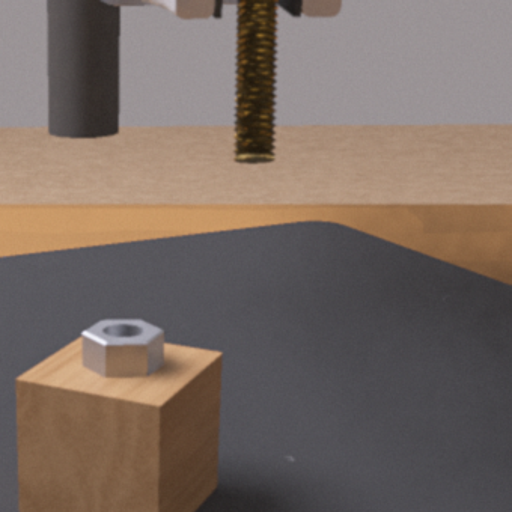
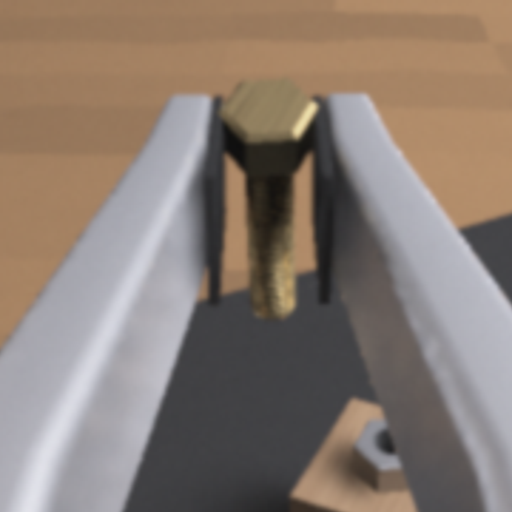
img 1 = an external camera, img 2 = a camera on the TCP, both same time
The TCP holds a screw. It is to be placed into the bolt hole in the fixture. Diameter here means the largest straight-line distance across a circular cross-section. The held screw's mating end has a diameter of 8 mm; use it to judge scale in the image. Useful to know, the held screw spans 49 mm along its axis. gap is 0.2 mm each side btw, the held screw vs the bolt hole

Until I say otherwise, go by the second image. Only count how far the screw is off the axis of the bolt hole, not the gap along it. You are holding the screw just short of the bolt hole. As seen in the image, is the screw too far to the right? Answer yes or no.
No

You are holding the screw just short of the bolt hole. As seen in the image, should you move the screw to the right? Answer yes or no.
Yes

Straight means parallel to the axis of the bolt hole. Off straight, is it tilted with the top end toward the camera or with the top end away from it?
Top toward

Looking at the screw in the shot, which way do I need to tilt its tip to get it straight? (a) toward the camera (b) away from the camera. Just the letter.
a
